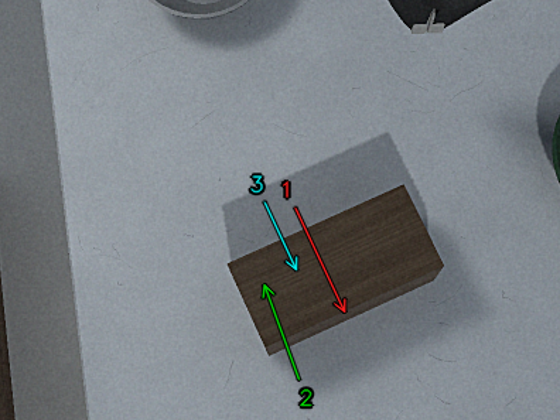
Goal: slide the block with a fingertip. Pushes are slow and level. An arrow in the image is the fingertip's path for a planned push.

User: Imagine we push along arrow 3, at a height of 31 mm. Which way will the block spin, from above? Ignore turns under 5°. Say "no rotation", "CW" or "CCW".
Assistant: CCW
